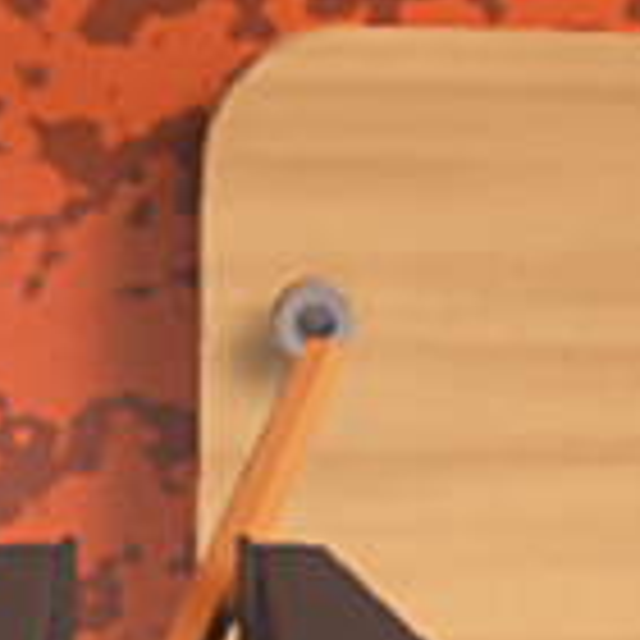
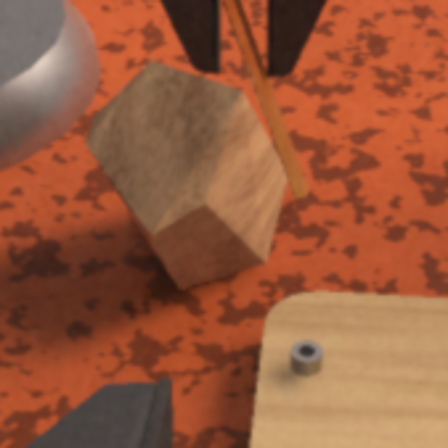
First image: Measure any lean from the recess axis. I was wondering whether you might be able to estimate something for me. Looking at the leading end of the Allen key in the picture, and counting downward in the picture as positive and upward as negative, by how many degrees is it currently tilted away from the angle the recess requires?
-12°

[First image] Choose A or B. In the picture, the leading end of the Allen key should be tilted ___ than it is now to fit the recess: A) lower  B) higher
A

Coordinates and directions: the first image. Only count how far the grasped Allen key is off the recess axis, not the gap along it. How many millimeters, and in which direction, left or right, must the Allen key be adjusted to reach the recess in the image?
2 mm, right

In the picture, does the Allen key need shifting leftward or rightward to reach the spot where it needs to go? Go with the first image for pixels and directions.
It needs shifting rightward.

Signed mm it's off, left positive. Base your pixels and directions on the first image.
2 mm

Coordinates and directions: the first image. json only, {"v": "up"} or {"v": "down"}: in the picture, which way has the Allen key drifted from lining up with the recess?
{"v": "up"}

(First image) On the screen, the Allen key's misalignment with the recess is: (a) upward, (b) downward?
(a) upward

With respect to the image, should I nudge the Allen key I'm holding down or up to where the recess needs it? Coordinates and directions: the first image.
down

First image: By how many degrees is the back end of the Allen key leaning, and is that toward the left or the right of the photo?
15°, toward the left.
